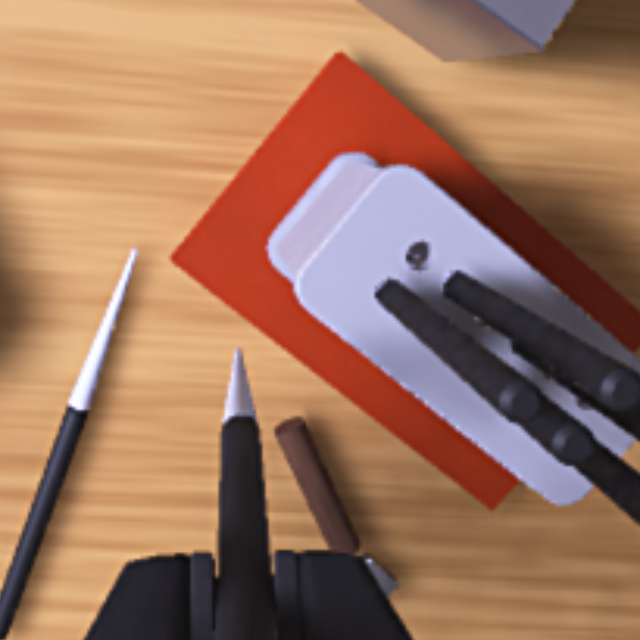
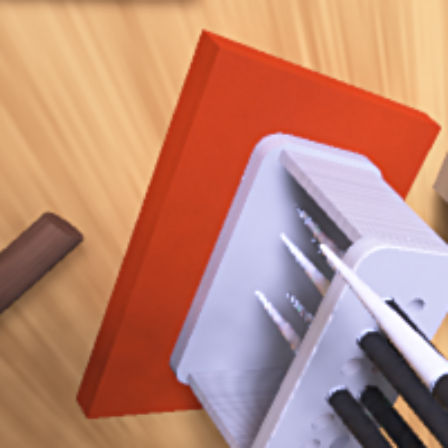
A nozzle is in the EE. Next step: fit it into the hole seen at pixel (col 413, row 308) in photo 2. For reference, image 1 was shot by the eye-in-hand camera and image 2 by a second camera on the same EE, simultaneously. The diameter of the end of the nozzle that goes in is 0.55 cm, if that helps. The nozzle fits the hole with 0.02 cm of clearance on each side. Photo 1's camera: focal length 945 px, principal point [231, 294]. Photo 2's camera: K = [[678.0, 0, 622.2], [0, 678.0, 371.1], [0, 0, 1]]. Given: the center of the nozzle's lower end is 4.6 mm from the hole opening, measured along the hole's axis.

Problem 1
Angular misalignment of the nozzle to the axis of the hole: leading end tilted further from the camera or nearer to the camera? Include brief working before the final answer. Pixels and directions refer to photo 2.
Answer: If it were straight, the nozzle would be seen about 46° from end-on
It's seen about 41° from end-on
Its tail end leans 46 - 41 = 5° nearer to the camera, so its leading end points further from the camera
So: further
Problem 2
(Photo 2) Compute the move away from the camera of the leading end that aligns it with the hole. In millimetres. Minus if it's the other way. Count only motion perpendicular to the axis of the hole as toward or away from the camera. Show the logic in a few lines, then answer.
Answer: Photo 2: leading end at [321, 246], hole at [413, 308]
Photo 1: leading end at [238, 350], hole at [421, 256]
Let g be the gap along the axis, d the offset away from photo 2's camera, and s the offset to the right in photo 2
s ≈ -6.0 mm
In photo 2 it looks -20.0 mm out along the axis: 0.8 g + 0.6 d + 0.01 s = -20.0
In photo 1 it looks 33.3 mm across the axis (down is positive): -0.74 d - 0.68 s = 33.3
Solving: g = 4.7 mm, d = -39.5 mm
So: 39.5
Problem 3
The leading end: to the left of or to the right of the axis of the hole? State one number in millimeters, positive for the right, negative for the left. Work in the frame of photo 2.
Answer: -6.0
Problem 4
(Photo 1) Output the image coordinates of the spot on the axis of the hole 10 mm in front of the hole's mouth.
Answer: [436, 265]
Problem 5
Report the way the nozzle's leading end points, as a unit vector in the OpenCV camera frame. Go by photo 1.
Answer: [0.00, -0.22, 0.98]
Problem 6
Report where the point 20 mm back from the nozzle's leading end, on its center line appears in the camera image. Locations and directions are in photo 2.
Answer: [374, 304]
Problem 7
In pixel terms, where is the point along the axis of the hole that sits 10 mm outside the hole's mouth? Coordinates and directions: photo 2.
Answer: [436, 333]
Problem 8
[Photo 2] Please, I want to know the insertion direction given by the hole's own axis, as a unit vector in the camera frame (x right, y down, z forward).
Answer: [-0.67, -0.65, 0.36]
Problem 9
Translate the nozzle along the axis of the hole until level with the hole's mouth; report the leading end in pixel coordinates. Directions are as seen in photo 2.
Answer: [309, 232]
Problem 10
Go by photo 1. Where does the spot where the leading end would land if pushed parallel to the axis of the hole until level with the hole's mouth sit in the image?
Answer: [236, 344]
